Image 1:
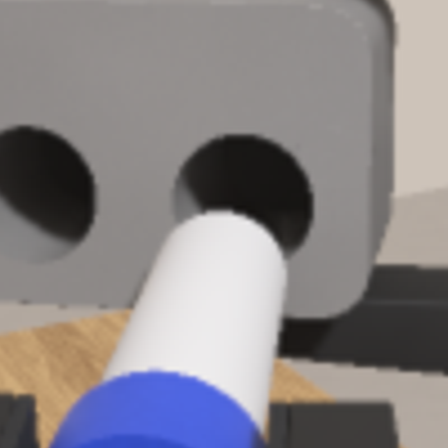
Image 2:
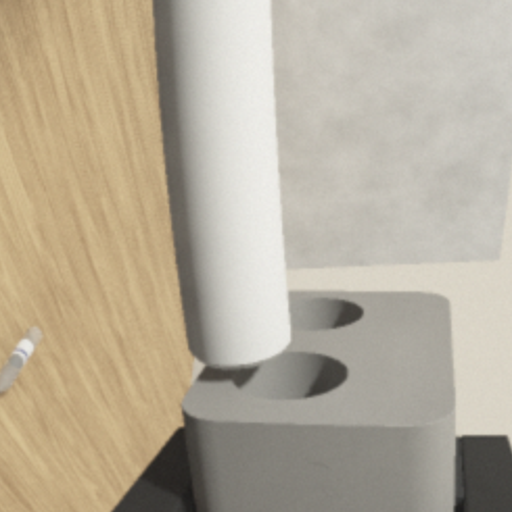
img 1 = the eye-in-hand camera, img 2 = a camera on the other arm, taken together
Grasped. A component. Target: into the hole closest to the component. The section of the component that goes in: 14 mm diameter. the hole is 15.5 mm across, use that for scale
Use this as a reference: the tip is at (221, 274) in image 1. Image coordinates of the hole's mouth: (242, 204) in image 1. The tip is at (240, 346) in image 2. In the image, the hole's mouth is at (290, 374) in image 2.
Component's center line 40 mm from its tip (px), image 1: (183, 400)
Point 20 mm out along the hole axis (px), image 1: (208, 248)
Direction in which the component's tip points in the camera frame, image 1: [-0.05, -0.13, 0.99]
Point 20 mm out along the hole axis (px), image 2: (282, 226)
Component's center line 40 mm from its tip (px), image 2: (213, 42)
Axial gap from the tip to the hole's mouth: 3.1 mm
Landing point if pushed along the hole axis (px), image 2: (241, 367)
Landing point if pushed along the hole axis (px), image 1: (226, 266)
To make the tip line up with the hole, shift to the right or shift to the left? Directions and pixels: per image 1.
Right
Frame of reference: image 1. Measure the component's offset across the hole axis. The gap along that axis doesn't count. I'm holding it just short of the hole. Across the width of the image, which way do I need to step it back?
To the right.
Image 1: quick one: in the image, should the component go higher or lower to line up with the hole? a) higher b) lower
a
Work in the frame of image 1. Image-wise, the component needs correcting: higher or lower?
Higher
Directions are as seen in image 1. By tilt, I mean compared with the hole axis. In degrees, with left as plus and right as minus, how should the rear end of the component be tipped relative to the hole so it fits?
+5.5°
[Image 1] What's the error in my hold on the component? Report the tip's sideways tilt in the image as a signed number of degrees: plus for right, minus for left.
-5.5°
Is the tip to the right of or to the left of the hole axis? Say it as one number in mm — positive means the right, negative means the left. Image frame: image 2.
-6.4
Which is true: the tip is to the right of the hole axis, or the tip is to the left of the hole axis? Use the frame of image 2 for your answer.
Left
